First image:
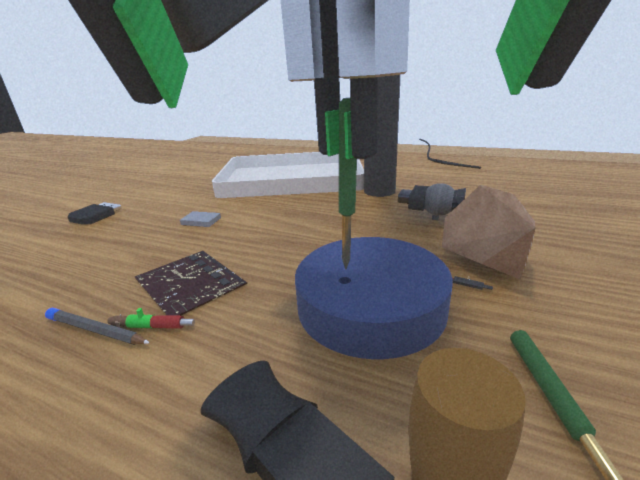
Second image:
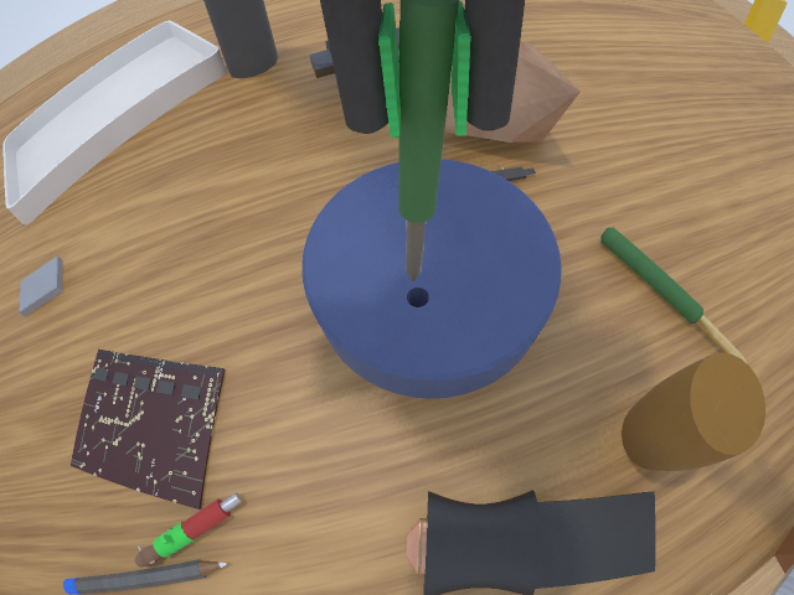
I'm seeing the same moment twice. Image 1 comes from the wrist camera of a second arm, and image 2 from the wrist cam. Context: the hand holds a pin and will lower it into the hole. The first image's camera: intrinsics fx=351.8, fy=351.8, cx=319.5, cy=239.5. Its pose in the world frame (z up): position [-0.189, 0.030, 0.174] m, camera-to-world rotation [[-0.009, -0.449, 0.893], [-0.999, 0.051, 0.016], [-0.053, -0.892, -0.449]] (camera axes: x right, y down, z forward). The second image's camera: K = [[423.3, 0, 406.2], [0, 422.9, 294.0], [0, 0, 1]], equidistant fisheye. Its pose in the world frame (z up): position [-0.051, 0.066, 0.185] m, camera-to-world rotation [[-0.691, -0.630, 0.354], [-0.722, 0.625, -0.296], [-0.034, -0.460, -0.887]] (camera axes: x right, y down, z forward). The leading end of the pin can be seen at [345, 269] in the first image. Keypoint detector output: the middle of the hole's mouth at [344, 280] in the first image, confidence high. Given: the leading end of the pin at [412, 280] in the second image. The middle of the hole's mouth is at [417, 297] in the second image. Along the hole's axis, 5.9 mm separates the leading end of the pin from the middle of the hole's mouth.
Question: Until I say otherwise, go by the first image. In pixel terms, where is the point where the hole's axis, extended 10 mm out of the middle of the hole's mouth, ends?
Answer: [344, 266]
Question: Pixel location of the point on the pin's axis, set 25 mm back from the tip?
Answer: [346, 234]
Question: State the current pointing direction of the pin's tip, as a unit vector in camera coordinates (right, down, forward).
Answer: [0.02, 0.87, 0.49]
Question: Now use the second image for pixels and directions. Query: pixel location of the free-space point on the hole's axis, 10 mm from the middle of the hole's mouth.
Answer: [417, 283]
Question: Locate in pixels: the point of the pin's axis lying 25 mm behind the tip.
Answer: [415, 240]
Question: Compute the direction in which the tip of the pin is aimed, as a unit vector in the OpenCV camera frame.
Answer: [-0.02, 0.45, 0.89]
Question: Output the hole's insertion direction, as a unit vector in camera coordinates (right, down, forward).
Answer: [0.03, 0.46, 0.89]
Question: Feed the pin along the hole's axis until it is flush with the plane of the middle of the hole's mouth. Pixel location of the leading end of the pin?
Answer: [413, 288]
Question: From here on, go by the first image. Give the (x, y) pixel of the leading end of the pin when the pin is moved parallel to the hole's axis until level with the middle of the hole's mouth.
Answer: [346, 277]
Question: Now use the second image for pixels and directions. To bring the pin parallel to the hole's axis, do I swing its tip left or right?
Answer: right
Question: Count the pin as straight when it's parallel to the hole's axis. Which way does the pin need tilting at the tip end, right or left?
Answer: Right
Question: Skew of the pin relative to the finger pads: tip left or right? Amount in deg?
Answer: 4 deg left
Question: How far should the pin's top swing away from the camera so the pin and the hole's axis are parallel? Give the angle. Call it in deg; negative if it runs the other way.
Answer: 1
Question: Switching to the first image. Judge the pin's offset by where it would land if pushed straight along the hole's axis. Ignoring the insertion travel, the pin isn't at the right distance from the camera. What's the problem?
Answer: It's too far from the camera.
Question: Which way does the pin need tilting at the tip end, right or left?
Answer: Right
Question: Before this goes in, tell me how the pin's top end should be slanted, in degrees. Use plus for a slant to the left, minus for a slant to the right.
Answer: +2°
